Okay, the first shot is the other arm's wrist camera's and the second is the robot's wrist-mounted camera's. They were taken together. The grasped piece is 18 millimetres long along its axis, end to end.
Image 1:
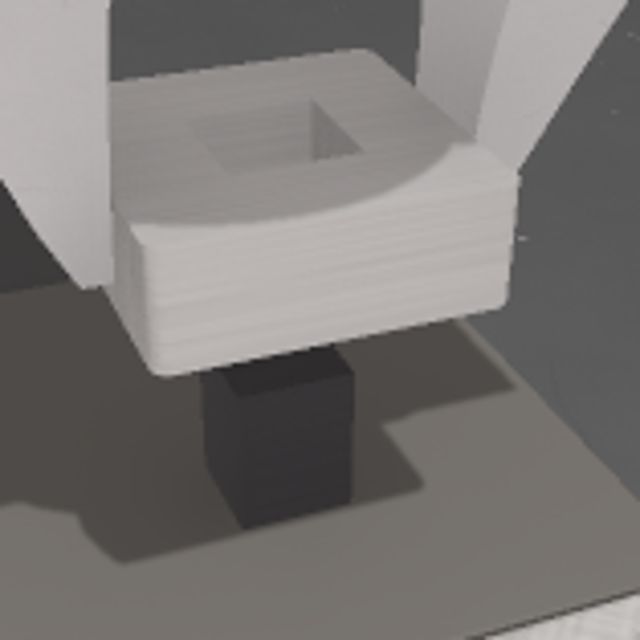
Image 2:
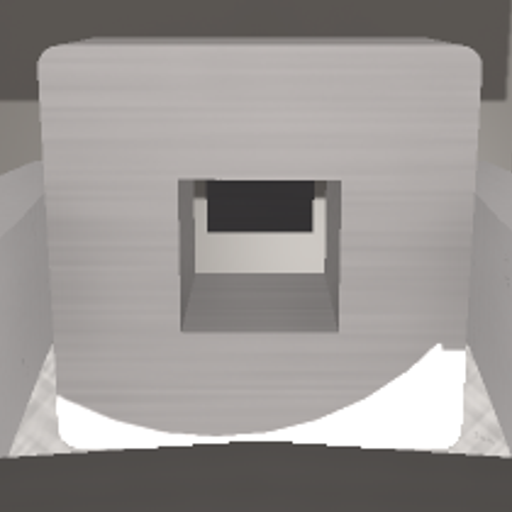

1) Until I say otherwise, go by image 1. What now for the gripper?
It's lined up and straight, so guide it straight on.
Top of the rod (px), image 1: [275, 354]
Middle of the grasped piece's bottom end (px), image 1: [273, 255]
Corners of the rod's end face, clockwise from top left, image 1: [198, 336], [309, 314], [354, 373], [237, 398]
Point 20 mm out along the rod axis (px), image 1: [273, 231]
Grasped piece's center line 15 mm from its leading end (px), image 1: [272, 154]
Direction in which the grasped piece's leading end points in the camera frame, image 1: [-0.02, 0.78, 0.63]
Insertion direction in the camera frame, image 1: [-0.01, 0.78, 0.62]
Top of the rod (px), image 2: [260, 181]
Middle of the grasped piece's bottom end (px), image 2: [259, 211]
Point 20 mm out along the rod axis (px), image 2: [260, 218]
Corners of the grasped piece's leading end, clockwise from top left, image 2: [79, 37], [440, 37], [425, 370], [94, 370]
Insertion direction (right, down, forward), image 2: [0.00, -0.17, 0.99]
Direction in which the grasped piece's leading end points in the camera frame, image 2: [0.00, -0.17, 0.98]
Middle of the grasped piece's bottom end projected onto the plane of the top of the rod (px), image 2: [260, 182]
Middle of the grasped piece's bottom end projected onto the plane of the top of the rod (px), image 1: [275, 354]
